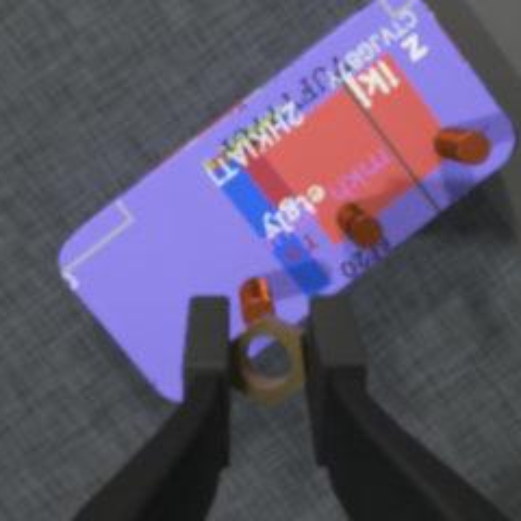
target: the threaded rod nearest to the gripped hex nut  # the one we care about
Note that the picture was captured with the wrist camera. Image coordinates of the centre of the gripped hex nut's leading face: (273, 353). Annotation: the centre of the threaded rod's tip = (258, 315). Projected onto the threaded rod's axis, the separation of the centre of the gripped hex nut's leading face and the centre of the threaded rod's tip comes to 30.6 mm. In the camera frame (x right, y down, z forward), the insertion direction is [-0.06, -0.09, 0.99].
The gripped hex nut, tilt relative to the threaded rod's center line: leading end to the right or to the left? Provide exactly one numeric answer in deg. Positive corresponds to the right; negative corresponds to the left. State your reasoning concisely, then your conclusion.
Leading end at (273, 353)
10 mm back along its center line: (261, 367)
If it were straight, that would be at (277, 377)
The difference has a component of 14.2 px to the left
At about 6.05 px/mm, that's 14.2 / 6.05 = 2.3 mm
Its rear end leans asin(2.3 / 10) = 13° that way, so its leading end points to the right
So: 13

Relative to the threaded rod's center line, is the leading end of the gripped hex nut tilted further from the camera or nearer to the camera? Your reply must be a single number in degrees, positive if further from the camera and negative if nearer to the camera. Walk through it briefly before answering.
Leading end at (273, 353)
10 mm back along its center line: (261, 367)
If it were straight, that would be at (277, 377)
The difference has a component of 11.6 px nearer to the camera
At about 5.81 px/mm, that's 11.6 / 5.81 = 2.0 mm
Its rear end leans asin(2.0 / 10) = 12° that way, so its leading end points further from the camera
So: 12

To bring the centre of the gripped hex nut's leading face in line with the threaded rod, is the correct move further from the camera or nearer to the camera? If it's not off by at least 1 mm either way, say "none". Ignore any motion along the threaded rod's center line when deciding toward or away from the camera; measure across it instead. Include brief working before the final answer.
Leading end at (273, 353), threaded rod at (258, 315)
Gap along the axis ≈ 30.6 mm
Pushed straight on, it lands at (261, 299)
Its miss has a component of 14.7 px nearer to the camera
Scale that way ≈ 4.29 px/mm
Offset = 14.7 / 4.29 = 3.4 mm
So: further

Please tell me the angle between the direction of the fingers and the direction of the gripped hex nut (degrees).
29°

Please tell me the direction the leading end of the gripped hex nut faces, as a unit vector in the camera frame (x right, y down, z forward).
[0.21, 0.06, 0.98]

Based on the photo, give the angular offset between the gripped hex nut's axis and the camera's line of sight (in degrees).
17°

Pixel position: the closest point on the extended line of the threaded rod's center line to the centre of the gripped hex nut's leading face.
(268, 373)
